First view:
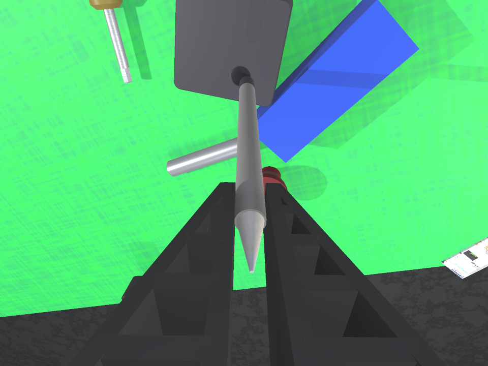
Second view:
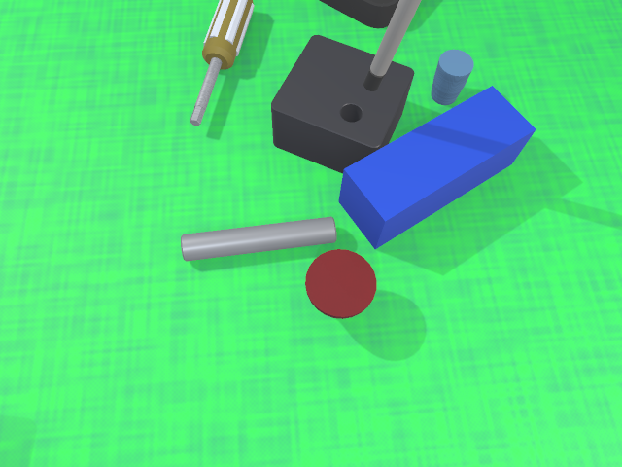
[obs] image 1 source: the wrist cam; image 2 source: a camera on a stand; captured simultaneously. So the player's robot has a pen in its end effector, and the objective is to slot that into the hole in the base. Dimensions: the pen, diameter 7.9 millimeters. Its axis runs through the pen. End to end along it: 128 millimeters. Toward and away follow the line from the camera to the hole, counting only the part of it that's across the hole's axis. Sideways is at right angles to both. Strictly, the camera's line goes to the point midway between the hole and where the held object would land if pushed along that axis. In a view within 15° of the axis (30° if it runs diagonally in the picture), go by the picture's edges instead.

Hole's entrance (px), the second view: (351, 112)
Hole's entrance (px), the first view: (240, 76)
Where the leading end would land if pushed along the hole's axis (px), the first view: (252, 73)
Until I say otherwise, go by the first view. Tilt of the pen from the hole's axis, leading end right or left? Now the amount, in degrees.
8° left
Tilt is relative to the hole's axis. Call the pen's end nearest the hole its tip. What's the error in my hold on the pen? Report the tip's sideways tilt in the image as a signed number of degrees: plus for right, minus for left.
-8°
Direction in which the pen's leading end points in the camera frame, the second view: [-0.18, 0.37, 0.91]
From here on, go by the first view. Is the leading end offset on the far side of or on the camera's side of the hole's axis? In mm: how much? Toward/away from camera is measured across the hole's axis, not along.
6 mm to the camera's side
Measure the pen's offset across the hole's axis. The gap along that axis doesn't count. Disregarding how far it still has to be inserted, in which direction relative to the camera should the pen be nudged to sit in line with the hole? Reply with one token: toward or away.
away
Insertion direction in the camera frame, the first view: [0.16, -0.54, 0.83]
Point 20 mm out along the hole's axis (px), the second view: (355, 87)
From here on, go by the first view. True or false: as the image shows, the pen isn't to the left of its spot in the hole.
True
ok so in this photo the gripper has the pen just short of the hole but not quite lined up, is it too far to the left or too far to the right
too far to the right
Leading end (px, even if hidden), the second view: (370, 86)
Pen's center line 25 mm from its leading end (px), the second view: (386, 51)
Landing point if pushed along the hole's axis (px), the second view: (365, 112)
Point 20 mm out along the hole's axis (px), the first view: (234, 86)
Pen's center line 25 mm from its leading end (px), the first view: (247, 98)
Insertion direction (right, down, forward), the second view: [-0.03, 0.43, 0.90]
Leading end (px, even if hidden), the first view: (246, 83)
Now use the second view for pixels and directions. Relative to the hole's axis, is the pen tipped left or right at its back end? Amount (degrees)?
9° right
